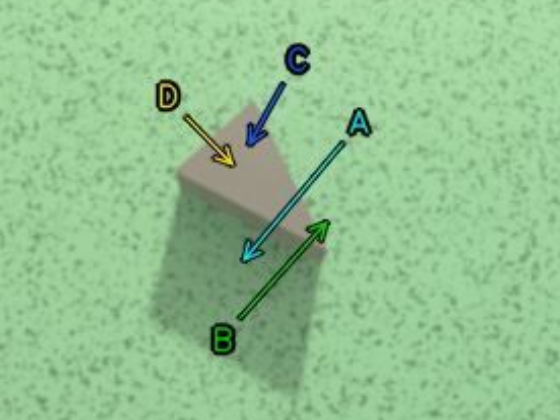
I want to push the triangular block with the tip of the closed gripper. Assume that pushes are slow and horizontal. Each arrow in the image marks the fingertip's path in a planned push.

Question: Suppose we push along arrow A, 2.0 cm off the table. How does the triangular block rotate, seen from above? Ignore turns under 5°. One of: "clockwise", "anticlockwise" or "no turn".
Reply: clockwise
